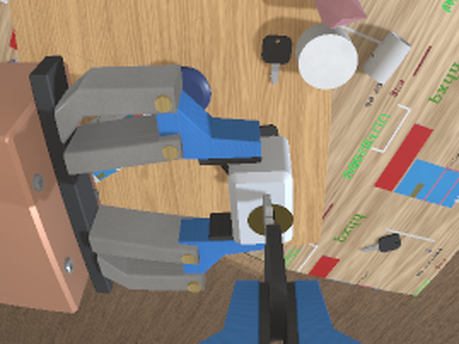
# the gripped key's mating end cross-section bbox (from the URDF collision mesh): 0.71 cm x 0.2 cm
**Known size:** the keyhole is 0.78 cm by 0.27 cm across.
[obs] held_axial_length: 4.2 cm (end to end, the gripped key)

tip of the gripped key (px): [266, 196]
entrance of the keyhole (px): [270, 220]
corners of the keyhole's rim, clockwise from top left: [265, 210], [274, 210], [275, 229], [266, 230]
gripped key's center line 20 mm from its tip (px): [271, 250]
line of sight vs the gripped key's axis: 43°
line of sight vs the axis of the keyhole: 43°
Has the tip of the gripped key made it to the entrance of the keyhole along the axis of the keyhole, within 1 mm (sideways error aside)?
yes
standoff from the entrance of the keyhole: 0.7 mm
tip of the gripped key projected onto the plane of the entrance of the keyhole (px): [266, 195]
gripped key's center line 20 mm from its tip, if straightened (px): [267, 248]
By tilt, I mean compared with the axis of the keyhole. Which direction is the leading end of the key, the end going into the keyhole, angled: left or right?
left
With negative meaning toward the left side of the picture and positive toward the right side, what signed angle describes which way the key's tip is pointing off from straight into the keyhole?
-2°
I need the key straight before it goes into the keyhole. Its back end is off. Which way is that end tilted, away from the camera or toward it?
Away from the camera.
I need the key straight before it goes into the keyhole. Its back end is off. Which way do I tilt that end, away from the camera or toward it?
Toward the camera.
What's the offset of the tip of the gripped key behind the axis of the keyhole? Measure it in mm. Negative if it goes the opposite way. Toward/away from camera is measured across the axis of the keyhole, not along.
-9.9
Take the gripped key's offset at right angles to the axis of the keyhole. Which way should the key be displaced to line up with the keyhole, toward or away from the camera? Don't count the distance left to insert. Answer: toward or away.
away
